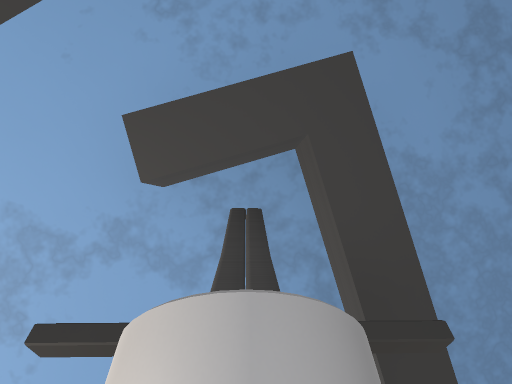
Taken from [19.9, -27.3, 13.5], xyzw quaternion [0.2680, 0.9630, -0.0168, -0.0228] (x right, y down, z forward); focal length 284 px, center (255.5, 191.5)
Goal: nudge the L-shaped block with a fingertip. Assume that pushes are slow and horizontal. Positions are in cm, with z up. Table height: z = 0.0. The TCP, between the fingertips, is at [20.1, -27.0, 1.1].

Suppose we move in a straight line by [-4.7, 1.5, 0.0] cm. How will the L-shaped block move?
It slides along with almost no turn.
